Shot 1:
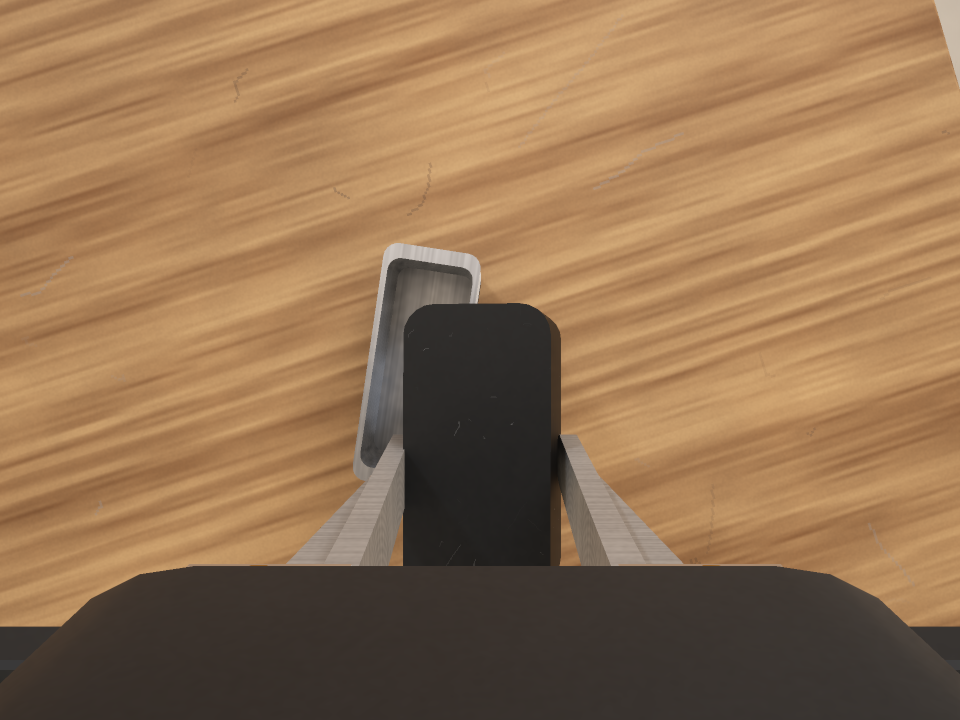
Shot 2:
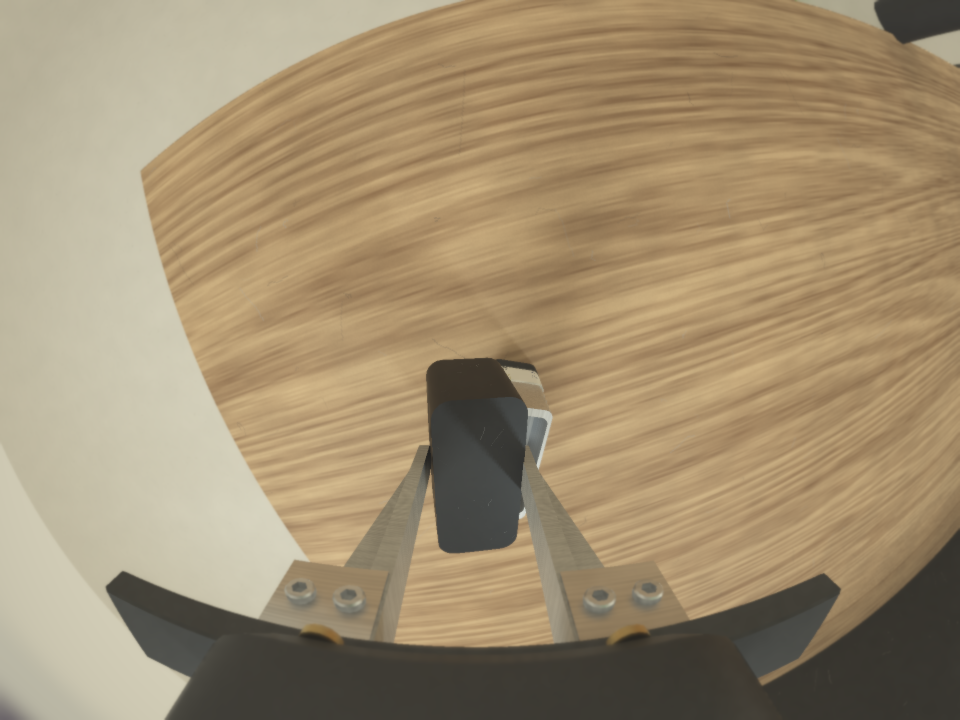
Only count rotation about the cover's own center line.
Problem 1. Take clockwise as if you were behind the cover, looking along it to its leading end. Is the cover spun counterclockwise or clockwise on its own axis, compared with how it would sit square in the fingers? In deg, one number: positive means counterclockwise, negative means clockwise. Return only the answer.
0
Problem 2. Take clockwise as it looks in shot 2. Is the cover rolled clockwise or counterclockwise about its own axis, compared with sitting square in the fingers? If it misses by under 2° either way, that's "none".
none
